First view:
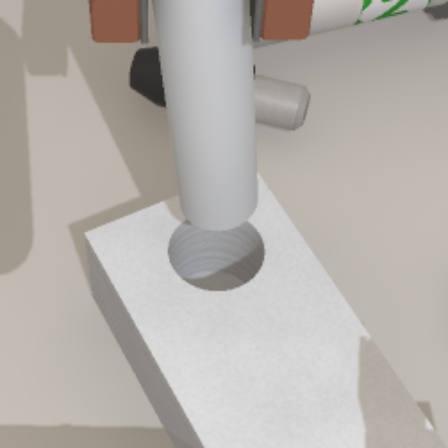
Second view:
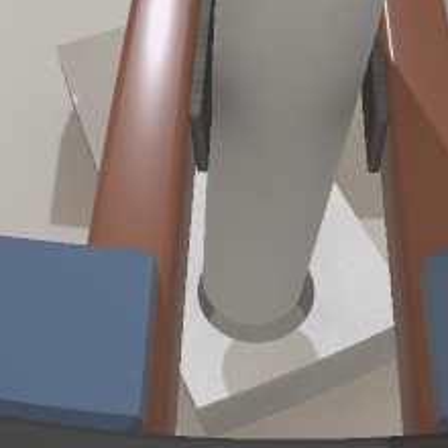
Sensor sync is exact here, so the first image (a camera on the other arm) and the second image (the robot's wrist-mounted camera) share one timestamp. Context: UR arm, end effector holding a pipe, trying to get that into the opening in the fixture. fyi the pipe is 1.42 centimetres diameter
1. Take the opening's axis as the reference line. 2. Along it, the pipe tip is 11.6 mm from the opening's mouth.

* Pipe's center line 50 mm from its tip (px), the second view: (286, 73)
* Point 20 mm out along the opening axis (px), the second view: (252, 235)
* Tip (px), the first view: (218, 199)
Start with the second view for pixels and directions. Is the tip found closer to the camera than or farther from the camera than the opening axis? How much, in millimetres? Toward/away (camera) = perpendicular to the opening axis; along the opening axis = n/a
Closer, 3.2 mm
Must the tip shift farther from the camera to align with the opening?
Yes
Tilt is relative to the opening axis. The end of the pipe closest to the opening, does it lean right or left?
It leans left.
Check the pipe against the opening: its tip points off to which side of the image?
Left
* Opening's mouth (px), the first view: (216, 250)
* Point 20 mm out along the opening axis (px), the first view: (220, 184)
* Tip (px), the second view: (252, 280)
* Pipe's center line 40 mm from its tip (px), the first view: (204, 32)
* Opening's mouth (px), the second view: (255, 290)
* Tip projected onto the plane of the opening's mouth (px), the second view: (254, 308)
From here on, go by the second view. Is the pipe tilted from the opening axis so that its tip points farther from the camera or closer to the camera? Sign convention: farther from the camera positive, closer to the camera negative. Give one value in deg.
+1
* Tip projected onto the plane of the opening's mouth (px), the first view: (216, 236)
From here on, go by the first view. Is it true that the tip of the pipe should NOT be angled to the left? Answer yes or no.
no
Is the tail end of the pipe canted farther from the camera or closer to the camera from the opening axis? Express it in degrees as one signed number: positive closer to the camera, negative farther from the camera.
0
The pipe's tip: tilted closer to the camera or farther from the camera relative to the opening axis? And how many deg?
0°
